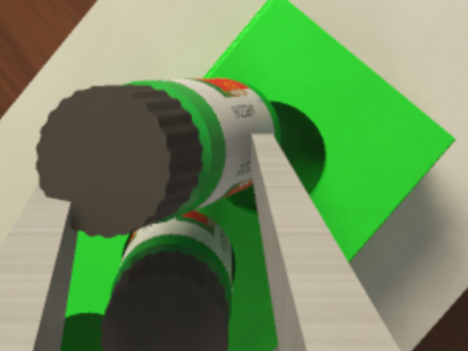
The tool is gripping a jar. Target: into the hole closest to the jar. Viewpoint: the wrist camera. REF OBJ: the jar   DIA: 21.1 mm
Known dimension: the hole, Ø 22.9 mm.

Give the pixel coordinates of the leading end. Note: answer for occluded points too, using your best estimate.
[229, 133]
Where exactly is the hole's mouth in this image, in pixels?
[268, 158]
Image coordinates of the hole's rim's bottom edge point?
[268, 216]
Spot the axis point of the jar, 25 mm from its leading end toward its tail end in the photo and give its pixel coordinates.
[181, 144]
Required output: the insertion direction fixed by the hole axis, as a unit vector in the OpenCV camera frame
[0.07, -0.03, 1.00]
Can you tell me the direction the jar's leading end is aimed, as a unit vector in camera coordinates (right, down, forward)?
[0.38, 0.04, 0.92]
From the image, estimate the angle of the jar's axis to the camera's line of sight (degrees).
19
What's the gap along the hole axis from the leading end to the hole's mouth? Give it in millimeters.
Can't tell exactly when looking along the axis: about 0 to 15 mm. A look from the side would settle it.
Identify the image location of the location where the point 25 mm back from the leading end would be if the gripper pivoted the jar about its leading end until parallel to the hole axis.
[229, 156]
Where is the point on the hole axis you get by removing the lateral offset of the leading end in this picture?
[269, 163]
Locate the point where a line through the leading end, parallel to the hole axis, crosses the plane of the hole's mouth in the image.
[229, 129]
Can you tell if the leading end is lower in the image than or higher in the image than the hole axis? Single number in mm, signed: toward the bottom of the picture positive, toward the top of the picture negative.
-5.6
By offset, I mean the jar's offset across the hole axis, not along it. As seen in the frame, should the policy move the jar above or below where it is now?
Below
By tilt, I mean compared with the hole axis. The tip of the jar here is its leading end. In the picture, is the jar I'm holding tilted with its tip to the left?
No
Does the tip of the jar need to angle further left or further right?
Further left
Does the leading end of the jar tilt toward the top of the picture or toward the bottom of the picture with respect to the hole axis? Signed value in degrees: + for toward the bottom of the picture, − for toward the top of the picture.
4
